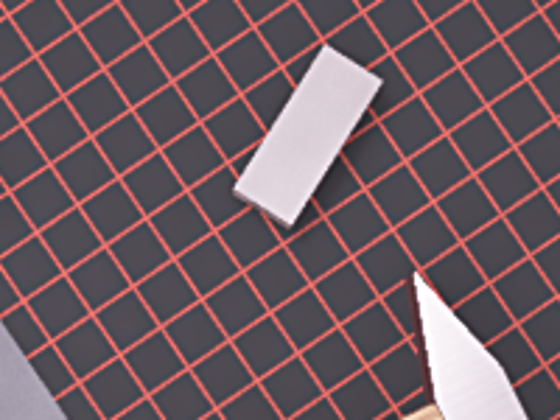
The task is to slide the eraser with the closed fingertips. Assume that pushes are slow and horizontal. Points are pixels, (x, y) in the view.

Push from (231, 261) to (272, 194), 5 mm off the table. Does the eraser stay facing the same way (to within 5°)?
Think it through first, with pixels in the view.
In the view, it goes mostly up.
The center of mass is at (306, 138).
The push's line passes through the center of mass.
Pushing up, through the center of mass, slides it with almost no turn.
Answer: Yes
